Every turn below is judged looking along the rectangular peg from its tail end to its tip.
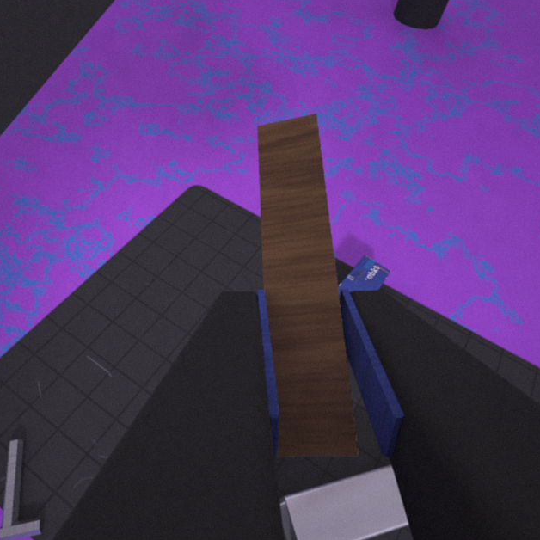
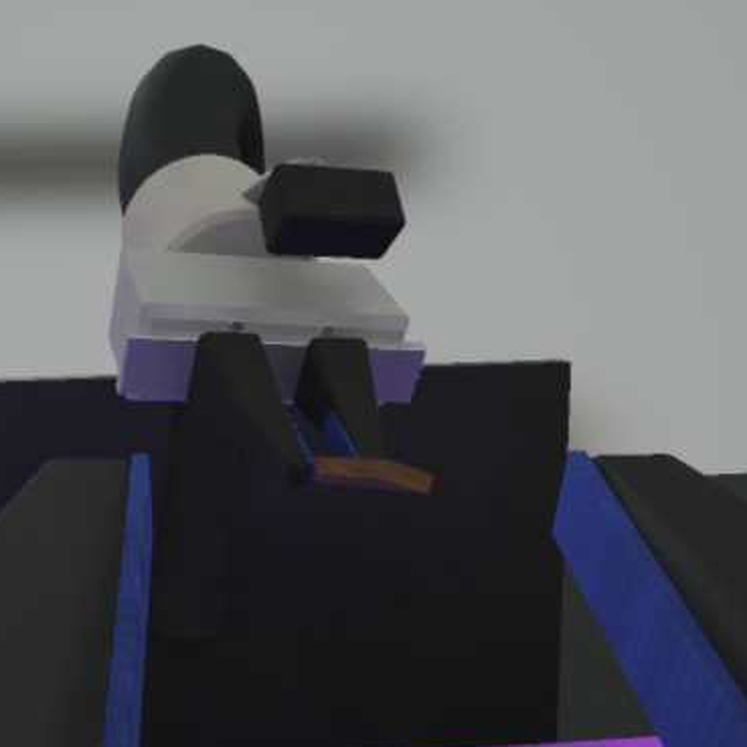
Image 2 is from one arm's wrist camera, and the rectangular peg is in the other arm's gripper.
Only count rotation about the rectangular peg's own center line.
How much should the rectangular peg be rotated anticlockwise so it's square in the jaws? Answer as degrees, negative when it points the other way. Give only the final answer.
-15
